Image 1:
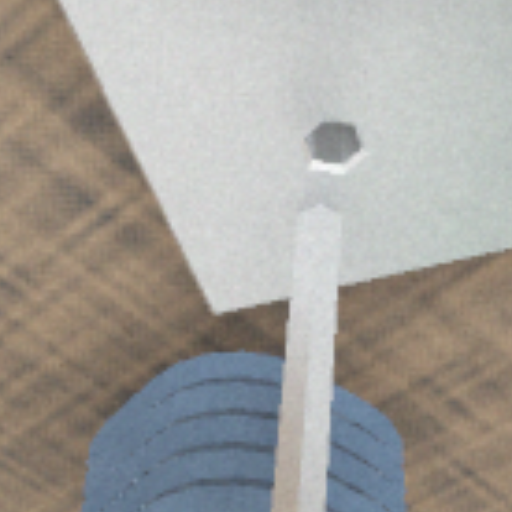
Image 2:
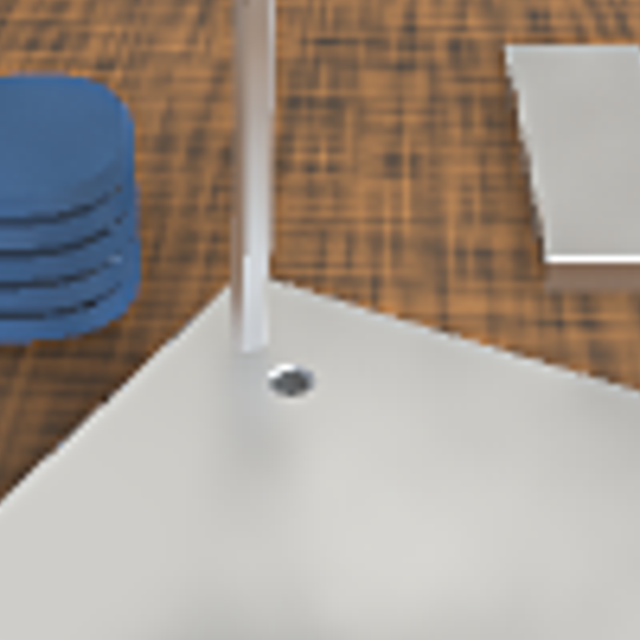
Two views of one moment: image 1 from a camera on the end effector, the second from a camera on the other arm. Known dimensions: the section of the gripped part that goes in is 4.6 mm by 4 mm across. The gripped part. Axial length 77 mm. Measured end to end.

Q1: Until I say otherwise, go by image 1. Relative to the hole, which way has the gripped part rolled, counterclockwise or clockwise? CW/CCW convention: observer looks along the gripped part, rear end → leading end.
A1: Clockwise
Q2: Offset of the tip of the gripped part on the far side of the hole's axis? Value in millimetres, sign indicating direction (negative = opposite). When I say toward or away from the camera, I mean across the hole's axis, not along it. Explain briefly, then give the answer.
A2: Image 1: leading end at (319, 221), hole at (333, 146)
Image 2: leading end at (249, 343), hole at (291, 380)
Let g be the gap along the axis, d the offset away from image 1's camera, and s the offset to the right in image 1
s ≈ -1.3 mm
In image 1 it looks 6.9 mm out along the axis: 0.61 g + 0.79 d + 0.01 s = 6.9
In image 2 it looks -5.1 mm across the axis (right is positive): -0.71 d - 0.7 s = -5.1
Solving: g = 0.4 mm, d = 8.5 mm
Answer: +8.5
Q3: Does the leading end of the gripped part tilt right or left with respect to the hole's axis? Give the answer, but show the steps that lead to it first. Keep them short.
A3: Leading end at (319, 221)
30 mm back along its center line: (301, 475)
If it were straight, that would be at (321, 471)
The difference has a component of 20.0 px left
At about 12.79 px/mm, that's 20.0 / 12.79 = 1.6 mm
Its rear end leans asin(1.6 / 30) = 3° that way, so its leading end points right
Answer: Right
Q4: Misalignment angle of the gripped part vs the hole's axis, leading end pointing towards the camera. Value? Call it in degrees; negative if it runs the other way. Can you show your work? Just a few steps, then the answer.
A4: If it were straight, the gripped part would be seen about 40° from end-on
It's seen about 41° from end-on
Its rear end leans 41 - 40 = 1° away from the camera, so its leading end points towards the camera
Answer: +1
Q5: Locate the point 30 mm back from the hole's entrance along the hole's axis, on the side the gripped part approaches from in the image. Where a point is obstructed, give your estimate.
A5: (337, 395)
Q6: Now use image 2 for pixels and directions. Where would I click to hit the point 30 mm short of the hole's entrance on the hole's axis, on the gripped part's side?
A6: (292, 159)
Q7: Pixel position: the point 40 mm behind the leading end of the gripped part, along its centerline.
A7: (254, 37)
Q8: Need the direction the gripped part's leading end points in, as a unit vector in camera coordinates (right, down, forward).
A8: [0.02, 0.91, 0.41]
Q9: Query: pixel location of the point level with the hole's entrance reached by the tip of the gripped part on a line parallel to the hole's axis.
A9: (249, 344)
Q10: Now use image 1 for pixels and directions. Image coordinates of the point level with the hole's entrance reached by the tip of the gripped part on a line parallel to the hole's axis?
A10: (319, 220)
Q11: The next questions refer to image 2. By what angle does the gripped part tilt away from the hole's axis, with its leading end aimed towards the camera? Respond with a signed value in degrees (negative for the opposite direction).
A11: +3
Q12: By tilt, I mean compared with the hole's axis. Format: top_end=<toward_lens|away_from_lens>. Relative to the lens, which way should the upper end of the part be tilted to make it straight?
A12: top_end=toward_lens
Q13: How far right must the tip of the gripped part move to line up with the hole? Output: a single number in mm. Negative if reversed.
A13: +5.0
